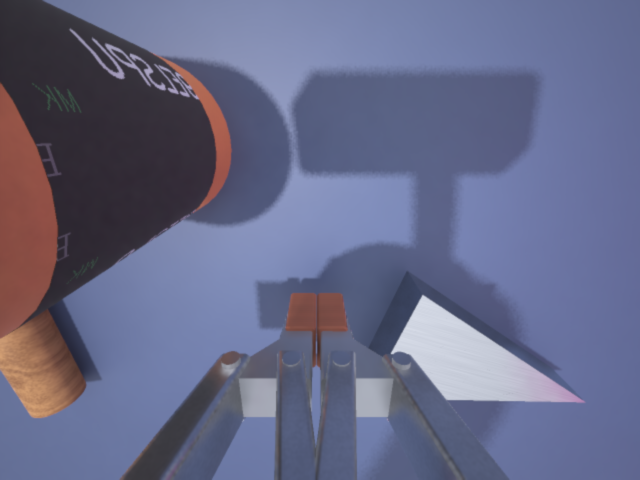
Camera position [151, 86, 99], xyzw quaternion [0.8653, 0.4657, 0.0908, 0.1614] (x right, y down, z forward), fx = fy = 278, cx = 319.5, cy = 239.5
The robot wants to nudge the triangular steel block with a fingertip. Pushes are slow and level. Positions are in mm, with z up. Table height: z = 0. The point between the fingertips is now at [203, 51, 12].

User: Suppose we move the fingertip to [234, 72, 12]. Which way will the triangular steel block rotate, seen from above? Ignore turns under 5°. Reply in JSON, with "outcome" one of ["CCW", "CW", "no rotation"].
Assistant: {"outcome": "no rotation"}

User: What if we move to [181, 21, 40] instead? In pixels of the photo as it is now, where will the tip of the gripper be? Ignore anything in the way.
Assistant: [180, 369]

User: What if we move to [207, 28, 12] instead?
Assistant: [272, 345]

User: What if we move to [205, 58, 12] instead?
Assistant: [335, 307]

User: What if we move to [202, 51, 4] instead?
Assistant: [316, 299]
